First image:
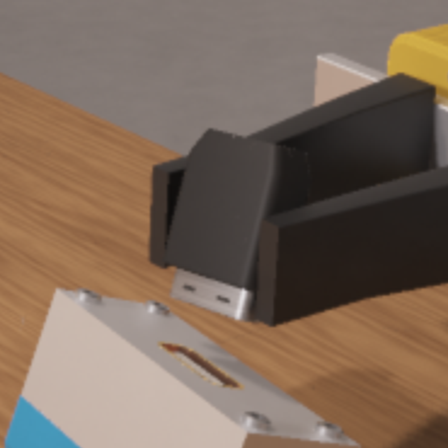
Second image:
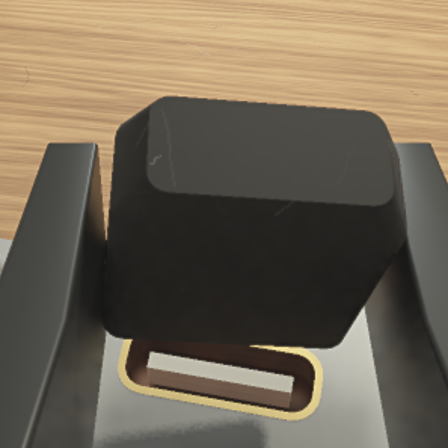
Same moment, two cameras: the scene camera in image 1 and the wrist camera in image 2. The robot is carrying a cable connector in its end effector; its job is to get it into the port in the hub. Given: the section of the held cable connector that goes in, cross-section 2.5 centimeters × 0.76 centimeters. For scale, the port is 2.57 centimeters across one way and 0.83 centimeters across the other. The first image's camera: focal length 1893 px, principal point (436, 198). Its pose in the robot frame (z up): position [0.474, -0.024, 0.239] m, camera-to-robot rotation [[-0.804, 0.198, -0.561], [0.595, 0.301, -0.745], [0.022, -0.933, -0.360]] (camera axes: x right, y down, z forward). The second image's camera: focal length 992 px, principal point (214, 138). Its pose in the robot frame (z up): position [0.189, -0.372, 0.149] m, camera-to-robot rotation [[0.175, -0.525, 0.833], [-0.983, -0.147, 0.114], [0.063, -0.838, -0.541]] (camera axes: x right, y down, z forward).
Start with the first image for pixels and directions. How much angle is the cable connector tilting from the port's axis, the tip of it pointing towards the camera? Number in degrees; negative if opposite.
6

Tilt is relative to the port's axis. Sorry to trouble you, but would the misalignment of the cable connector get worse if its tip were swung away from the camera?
No

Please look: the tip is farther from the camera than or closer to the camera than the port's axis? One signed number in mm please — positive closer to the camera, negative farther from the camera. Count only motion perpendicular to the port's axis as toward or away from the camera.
2

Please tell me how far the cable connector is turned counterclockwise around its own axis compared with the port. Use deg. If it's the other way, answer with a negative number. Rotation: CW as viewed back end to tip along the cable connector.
11

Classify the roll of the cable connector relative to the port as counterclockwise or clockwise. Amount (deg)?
11 deg counterclockwise

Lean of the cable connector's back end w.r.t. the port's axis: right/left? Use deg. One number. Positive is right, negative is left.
-5

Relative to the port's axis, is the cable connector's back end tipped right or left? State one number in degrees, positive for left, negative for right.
5

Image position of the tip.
(214, 309)

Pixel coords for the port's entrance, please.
(200, 365)

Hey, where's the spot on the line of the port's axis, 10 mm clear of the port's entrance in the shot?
(214, 323)

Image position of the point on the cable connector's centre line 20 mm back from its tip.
(236, 222)

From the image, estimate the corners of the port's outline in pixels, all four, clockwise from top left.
(157, 342), (186, 346), (244, 388), (214, 384)

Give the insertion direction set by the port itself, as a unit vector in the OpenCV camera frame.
[-0.33, 0.94, 0.11]

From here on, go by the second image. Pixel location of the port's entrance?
(219, 369)

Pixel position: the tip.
(216, 315)

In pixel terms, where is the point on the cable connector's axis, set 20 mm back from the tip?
(240, 243)

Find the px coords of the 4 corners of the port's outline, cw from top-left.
(134, 325), (317, 357), (309, 416), (120, 382)

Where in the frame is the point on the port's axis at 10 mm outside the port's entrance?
(219, 340)

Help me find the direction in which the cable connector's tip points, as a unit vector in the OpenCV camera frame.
[-0.13, 0.55, 0.83]

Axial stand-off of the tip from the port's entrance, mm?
13 mm

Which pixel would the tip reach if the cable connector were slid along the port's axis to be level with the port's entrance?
(217, 357)

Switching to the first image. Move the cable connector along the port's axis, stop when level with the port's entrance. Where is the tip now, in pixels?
(195, 365)

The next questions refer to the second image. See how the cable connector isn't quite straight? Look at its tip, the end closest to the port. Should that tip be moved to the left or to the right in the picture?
Right

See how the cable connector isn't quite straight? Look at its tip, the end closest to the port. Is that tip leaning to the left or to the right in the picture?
Left

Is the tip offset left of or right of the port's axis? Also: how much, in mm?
0 mm

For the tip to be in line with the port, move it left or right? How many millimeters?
0 mm
